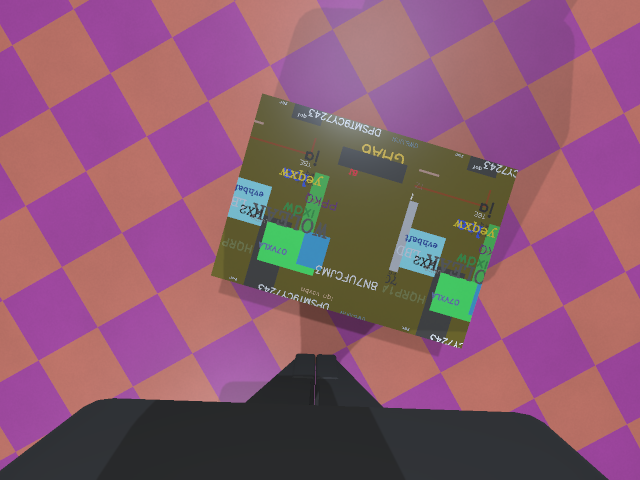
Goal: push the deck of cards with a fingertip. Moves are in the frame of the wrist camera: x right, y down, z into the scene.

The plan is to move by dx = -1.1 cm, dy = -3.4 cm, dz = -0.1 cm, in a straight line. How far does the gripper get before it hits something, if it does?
About 2.4 cm
